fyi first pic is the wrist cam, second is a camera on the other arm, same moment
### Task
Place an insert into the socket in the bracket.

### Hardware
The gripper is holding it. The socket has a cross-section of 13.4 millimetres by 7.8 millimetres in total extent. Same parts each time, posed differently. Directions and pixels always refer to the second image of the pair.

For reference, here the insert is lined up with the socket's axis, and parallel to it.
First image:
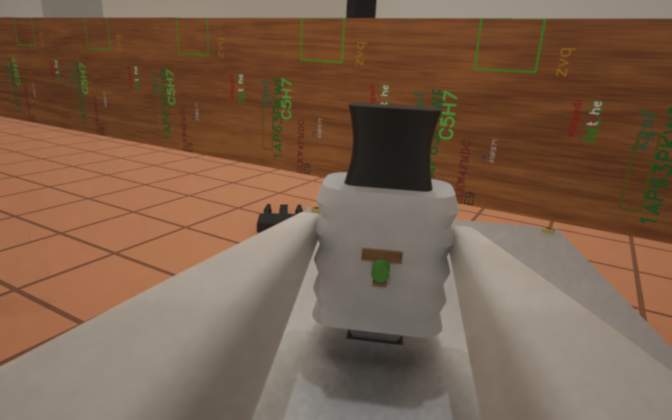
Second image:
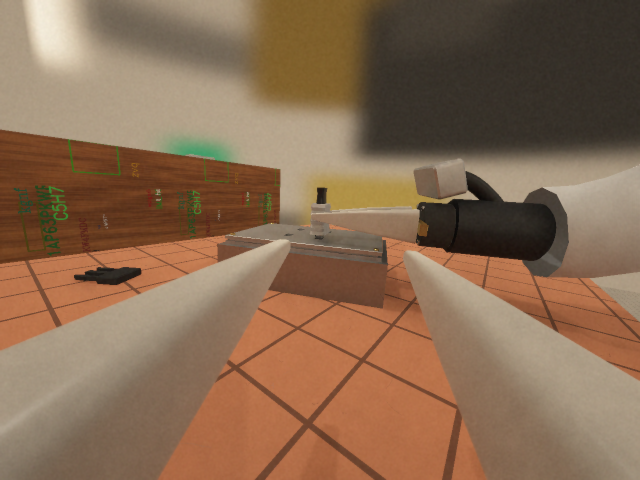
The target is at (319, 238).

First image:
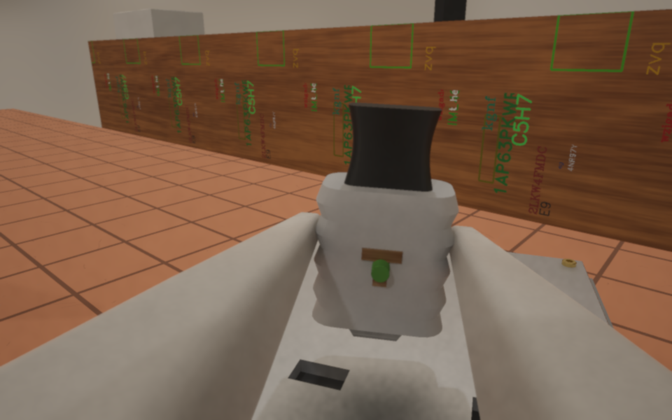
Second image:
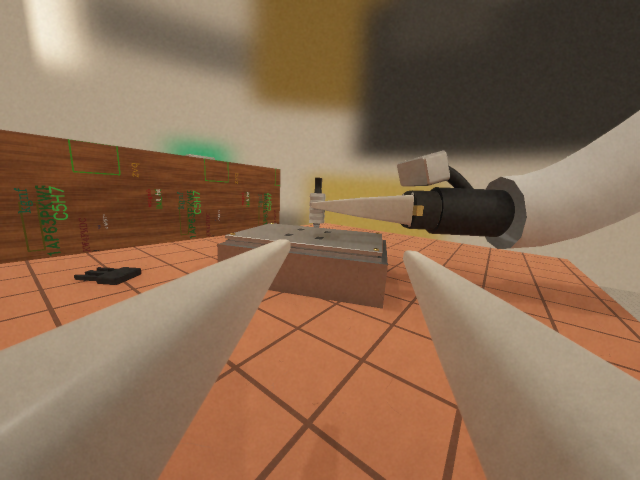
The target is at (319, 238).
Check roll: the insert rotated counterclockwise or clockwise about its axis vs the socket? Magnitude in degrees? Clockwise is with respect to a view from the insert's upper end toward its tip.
Counterclockwise, 11 degrees
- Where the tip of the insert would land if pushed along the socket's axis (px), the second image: (316, 235)
